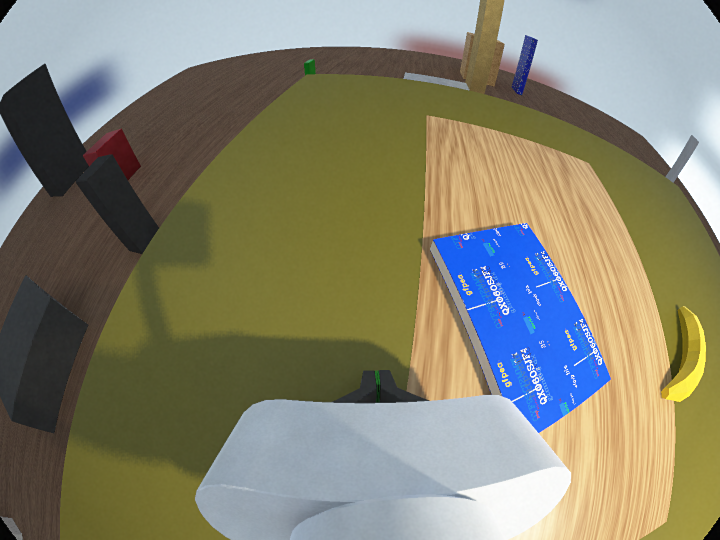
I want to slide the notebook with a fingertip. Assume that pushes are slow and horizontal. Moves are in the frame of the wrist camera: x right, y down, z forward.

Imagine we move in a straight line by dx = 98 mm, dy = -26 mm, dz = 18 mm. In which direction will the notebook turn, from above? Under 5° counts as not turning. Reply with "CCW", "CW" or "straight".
straight

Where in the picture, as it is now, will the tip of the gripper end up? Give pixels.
[516, 322]

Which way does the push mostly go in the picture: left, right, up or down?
right

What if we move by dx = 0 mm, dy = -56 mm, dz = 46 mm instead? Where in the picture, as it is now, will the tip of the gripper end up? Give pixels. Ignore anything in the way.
[373, 277]

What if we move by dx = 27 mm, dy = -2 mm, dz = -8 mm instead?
[426, 380]
